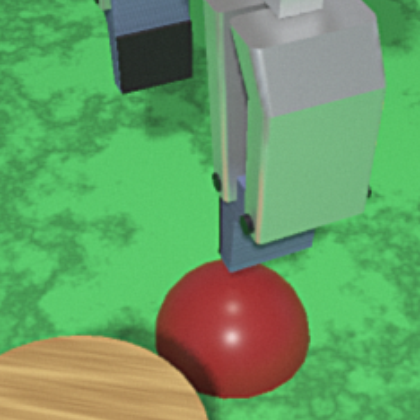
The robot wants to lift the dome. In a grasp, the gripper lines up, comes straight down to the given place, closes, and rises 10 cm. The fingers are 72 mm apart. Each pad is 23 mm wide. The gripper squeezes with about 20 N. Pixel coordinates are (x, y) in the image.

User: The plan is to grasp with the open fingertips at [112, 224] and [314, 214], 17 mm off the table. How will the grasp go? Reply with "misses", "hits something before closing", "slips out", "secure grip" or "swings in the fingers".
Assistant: misses
